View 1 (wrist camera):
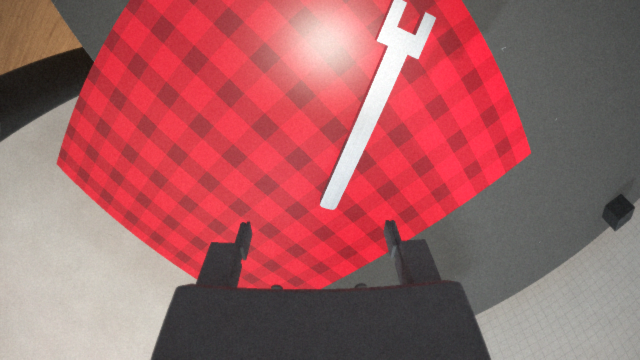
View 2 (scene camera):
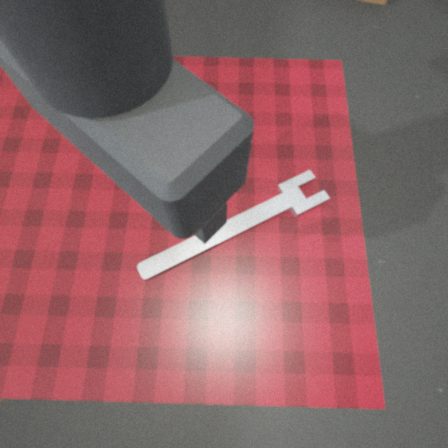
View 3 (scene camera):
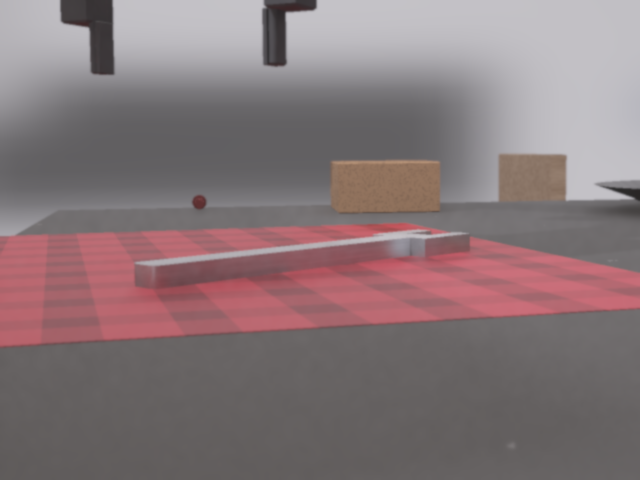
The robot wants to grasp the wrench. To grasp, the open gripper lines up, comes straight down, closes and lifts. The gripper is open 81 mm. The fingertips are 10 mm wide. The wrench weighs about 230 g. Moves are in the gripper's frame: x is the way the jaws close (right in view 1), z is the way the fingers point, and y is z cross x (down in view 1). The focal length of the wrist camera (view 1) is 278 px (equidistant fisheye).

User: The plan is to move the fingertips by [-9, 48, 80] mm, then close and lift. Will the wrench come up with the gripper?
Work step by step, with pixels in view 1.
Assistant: Open fingertips: [265, 209] and [351, 208]
Their height above the table: 7 mm
Way in: clear.
The fingers overlap it by 3 mm from their tips.
They only catch its edge, so the first finger pushes it aside.
Answer: No

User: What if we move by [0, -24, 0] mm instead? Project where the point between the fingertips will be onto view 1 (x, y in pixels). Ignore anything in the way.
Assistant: [318, 194]

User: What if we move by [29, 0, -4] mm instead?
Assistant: [367, 231]

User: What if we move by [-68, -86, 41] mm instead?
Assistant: [205, 74]

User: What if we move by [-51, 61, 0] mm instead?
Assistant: [251, 286]

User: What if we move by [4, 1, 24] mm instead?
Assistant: [324, 204]

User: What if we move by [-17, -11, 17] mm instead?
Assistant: [289, 196]

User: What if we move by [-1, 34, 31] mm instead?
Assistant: [317, 233]

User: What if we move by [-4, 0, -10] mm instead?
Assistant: [310, 239]
